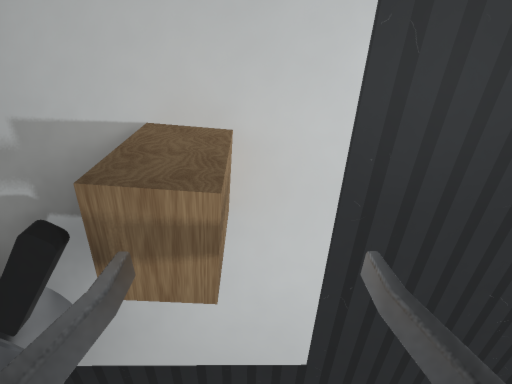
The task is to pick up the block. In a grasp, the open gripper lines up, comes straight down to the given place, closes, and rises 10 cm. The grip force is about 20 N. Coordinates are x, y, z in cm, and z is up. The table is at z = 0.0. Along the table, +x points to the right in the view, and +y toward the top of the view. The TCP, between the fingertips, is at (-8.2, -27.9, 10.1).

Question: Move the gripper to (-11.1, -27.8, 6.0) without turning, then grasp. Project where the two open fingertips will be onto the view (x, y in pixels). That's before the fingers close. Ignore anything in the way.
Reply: (103, 204) and (275, 205)

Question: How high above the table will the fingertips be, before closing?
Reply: 6.0 cm

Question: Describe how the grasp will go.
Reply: It's held firmly, and lifts cleanly.
